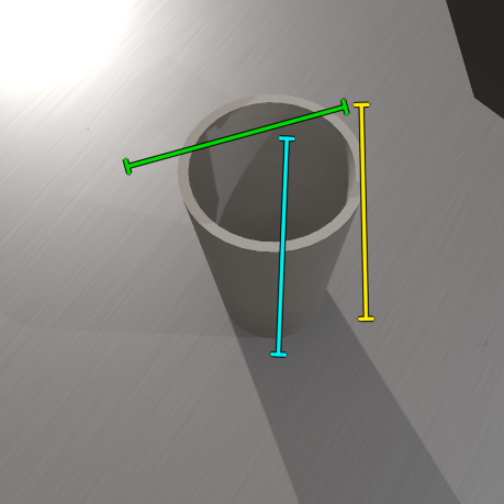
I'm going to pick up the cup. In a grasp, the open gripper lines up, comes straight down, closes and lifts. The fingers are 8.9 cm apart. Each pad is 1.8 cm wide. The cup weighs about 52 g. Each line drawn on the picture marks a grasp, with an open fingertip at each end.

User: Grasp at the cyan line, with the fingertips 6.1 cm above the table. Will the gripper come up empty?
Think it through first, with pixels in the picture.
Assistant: Open fingertips: (278, 354) and (286, 138)
Way in: clear.
The fingers overlap it by 3.6 cm from their tips.
Width at the pads: 5.9 cm
Once gripped, the pads press on it head-on.
Weight: about 52 g
Center of mass: (272, 240), 0.5 cm horizontally from the middle of where it's gripped
The pads can hold that.
Answer: No.
